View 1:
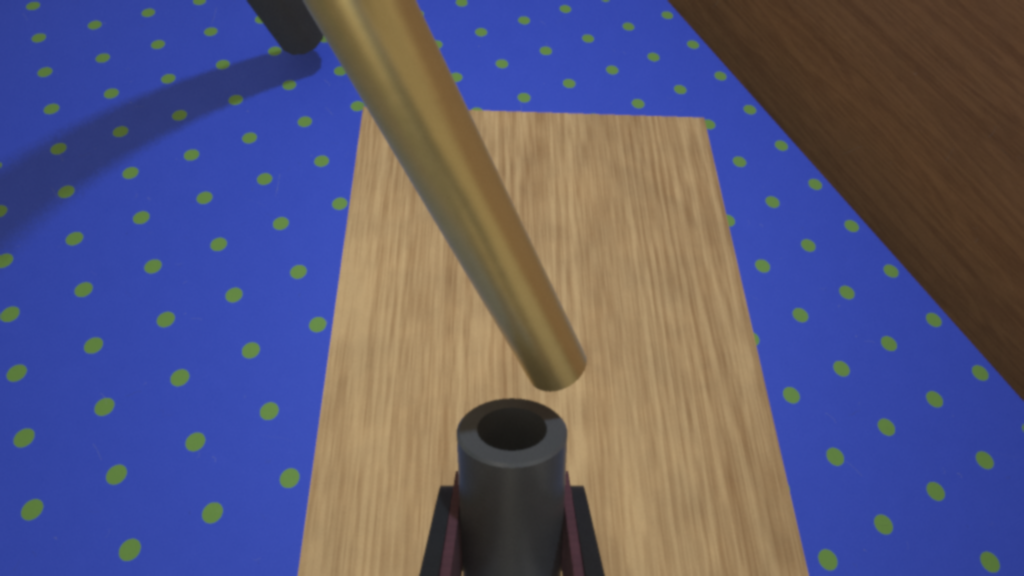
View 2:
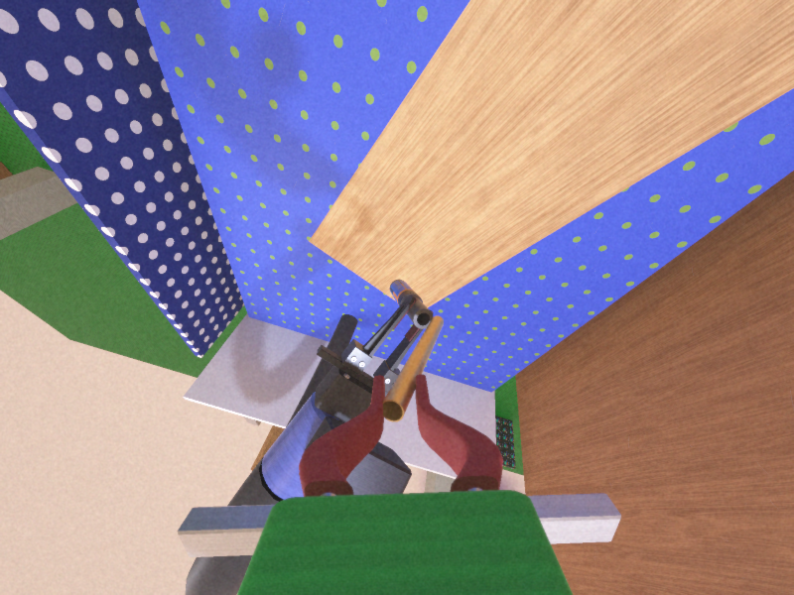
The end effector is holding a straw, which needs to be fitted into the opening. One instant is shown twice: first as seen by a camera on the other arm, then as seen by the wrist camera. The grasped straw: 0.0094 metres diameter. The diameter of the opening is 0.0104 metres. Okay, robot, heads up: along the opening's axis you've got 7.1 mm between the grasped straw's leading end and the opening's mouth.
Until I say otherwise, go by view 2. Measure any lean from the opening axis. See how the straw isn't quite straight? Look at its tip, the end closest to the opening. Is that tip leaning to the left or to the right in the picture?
Right
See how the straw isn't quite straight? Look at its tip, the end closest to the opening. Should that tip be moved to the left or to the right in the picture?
Left
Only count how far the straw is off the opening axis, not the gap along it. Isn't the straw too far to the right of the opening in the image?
Yes
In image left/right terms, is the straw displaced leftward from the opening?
No
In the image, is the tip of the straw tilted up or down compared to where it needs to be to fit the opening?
down
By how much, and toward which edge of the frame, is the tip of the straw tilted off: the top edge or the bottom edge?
2° toward the bottom edge
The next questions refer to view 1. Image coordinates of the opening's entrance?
(511, 428)
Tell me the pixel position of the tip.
(557, 366)
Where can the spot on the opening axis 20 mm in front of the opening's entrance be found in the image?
(511, 305)
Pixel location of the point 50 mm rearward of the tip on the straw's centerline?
(390, 56)
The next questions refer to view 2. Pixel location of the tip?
(437, 321)
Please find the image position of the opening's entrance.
(423, 319)
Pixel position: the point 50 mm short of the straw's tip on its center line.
(423, 348)
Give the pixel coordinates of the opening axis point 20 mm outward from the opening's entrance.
(431, 329)
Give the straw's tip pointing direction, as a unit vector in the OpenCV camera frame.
[0.28, -0.21, 0.94]
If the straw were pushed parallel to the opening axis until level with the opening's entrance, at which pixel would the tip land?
(434, 318)
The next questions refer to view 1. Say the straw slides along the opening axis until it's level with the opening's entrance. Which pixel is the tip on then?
(555, 405)
